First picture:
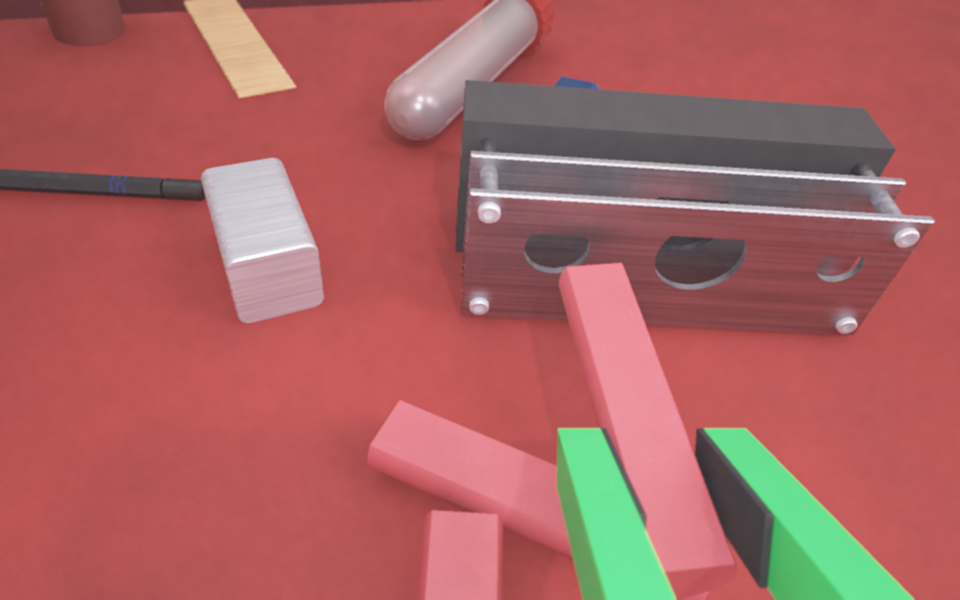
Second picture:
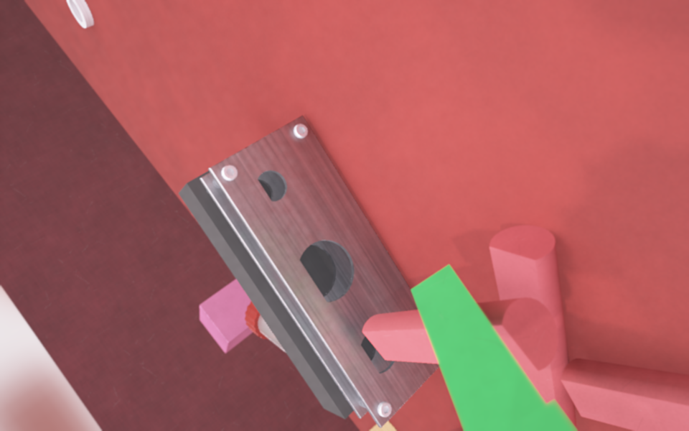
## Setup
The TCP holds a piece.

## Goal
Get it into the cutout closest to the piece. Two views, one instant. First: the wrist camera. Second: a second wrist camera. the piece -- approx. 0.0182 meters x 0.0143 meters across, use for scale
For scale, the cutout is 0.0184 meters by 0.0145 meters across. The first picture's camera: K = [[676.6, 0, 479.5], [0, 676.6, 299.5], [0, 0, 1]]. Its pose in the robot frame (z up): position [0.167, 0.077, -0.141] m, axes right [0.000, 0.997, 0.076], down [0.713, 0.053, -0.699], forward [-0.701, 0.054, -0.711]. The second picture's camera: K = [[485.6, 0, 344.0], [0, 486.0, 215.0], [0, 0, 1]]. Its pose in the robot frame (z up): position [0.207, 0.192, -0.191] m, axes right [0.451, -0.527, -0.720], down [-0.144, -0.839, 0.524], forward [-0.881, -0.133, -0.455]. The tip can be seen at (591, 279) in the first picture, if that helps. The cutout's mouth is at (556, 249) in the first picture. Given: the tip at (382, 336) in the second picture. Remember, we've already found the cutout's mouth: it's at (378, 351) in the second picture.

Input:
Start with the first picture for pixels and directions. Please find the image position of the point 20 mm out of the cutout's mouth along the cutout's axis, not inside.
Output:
(562, 299)

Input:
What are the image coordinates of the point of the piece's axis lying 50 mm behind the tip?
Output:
(642, 434)

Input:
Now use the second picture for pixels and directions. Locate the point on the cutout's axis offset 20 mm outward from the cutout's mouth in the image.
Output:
(404, 356)

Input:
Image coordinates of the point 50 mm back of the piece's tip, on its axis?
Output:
(455, 335)

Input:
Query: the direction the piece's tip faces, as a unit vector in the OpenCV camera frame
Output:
[-0.39, 0.23, 0.89]

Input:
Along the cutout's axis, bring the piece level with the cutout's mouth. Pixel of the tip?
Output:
(368, 334)

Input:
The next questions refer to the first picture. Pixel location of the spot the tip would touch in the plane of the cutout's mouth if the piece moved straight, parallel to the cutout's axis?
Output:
(587, 251)

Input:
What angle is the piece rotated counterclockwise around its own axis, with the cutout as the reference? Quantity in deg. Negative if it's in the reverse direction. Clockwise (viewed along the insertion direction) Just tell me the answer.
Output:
4

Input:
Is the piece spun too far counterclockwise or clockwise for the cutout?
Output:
Counterclockwise

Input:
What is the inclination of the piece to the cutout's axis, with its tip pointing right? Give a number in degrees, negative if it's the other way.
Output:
-6

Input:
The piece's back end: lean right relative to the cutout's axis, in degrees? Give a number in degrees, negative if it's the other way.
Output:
6

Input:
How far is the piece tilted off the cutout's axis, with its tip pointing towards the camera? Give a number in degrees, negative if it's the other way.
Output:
1

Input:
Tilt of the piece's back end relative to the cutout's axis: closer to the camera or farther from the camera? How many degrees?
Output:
Farther, 1°

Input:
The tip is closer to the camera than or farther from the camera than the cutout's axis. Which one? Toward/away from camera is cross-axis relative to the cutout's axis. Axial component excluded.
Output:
Farther

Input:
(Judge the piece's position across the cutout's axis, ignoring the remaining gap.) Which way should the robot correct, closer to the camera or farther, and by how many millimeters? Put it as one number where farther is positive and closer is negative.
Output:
-2.4 mm

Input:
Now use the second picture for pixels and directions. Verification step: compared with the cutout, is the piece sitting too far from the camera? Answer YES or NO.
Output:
NO

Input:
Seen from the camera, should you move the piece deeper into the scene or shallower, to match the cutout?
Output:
Deeper
